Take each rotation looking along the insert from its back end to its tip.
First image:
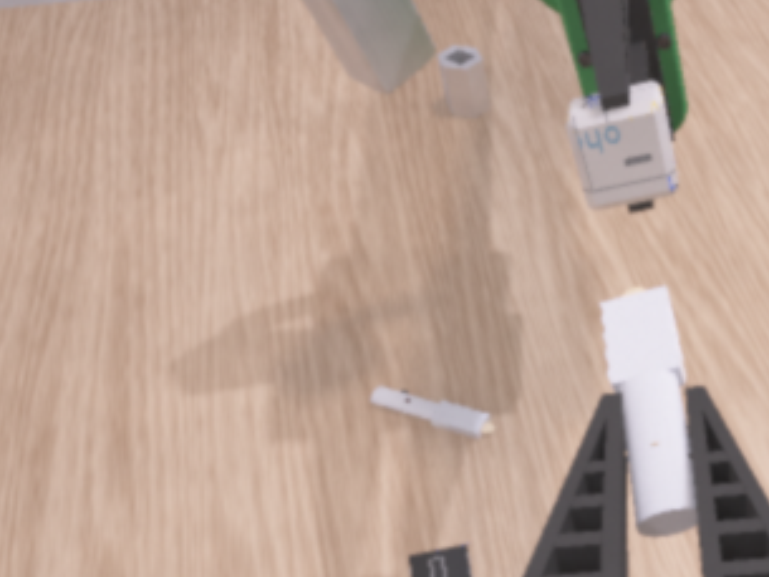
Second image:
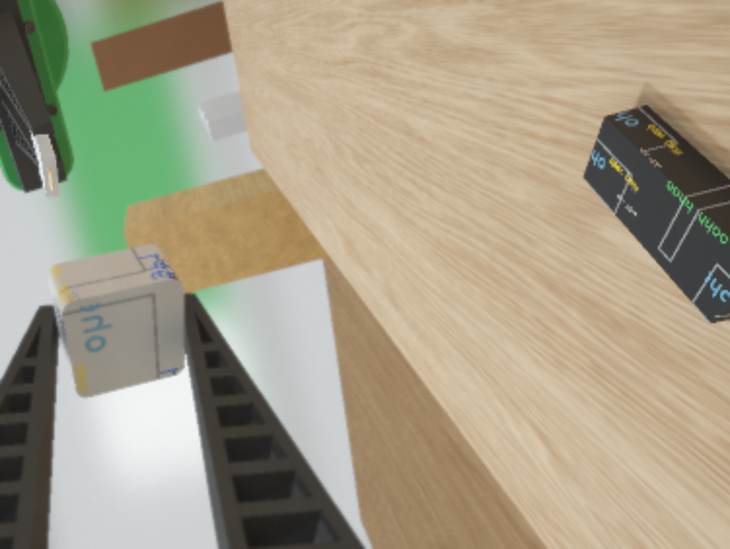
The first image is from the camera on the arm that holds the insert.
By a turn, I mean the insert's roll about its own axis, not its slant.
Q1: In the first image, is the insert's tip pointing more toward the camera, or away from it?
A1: Away
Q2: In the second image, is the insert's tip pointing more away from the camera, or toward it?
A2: Toward
